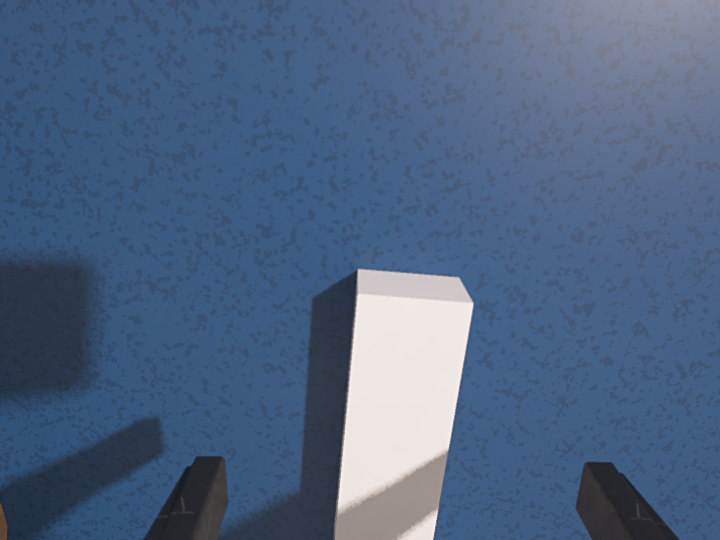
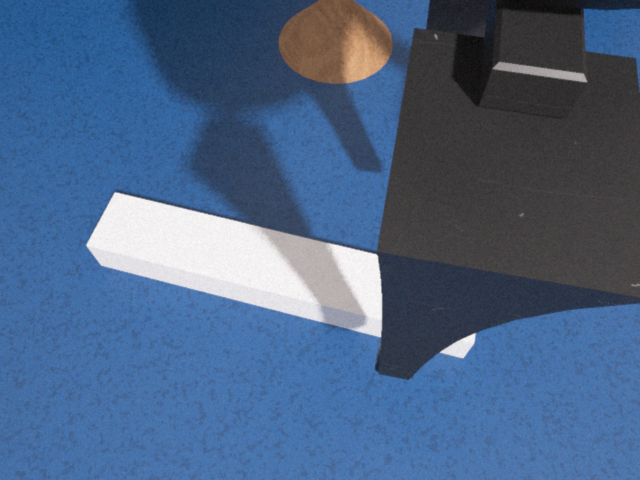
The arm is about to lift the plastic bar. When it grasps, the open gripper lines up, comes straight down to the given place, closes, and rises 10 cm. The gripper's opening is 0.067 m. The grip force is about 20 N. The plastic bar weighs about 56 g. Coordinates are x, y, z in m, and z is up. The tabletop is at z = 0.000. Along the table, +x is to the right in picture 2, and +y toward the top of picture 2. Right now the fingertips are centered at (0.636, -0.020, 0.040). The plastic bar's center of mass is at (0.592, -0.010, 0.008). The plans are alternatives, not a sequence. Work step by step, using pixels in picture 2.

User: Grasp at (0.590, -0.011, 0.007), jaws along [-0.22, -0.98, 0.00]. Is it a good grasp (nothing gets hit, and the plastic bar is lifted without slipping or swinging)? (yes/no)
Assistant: Open fingertips: (254, 358) and (298, 206)
Their height above the table: 0.007 m
Way in: clear.
The fingers overlap it by 0.010 m from their tips.
Width at the pads: 0.024 m
Once gripped, the pads press on it head-on.
Weight: about 56 g
Center of mass: (282, 272), 0.002 m horizontally from the middle of where it's gripped
The pads can hold that.
Answer: yes

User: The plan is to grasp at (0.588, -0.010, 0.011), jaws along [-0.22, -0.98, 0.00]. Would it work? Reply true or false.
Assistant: Open fingertips: (246, 352) and (292, 198)
Their height above the table: 0.011 m
Way in: clear.
The fingers overlap it by 0.006 m from their tips.
Width at the pads: 0.025 m
Once gripped, the pads press on it head-on.
Weight: about 56 g
Center of mass: (282, 272), 0.004 m horizontally from the middle of where it's gripped
The pads can hold that.
Answer: true

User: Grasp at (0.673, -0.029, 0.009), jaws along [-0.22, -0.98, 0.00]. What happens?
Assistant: Open fingertips: (492, 409) and (504, 241)
Their height above the table: 0.009 m
Way in: clear.
Between the pads: nothing. They close 0.004 m to the side of it.
Answer: The fingers miss it, and close on air.
